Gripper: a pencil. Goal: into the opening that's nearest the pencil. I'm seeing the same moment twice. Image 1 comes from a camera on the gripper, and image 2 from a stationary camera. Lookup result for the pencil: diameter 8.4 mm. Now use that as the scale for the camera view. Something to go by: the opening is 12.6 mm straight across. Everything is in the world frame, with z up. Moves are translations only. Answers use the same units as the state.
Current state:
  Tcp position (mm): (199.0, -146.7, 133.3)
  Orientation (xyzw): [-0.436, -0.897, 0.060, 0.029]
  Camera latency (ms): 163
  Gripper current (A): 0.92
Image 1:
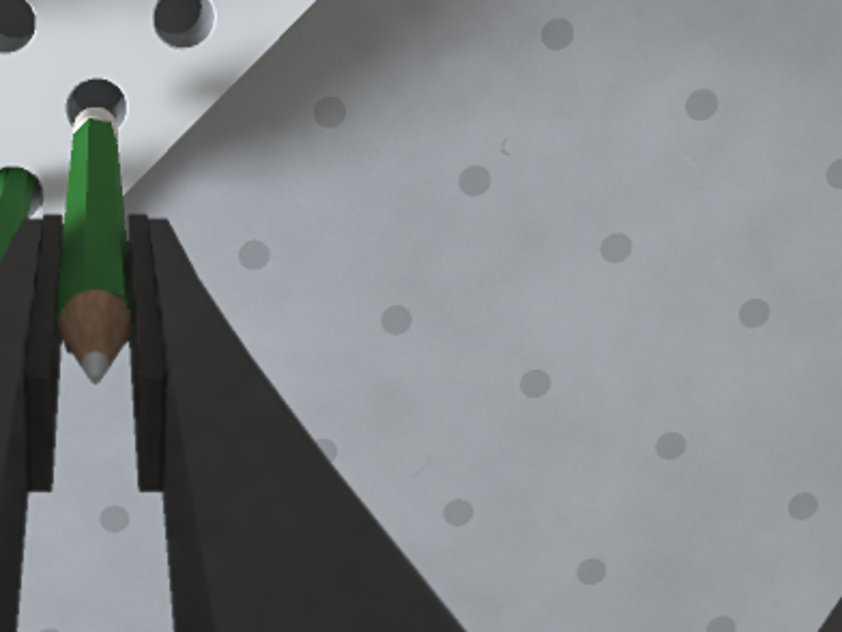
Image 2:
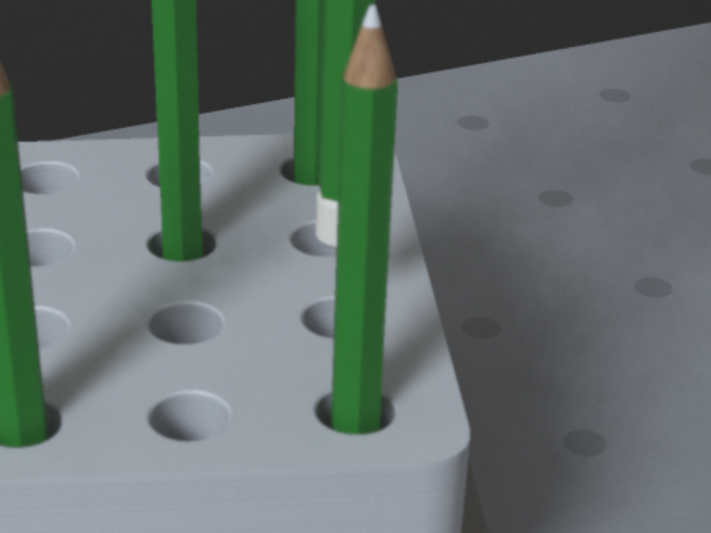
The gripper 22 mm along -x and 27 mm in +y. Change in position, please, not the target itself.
(-22.0, 27.0, 0.0)
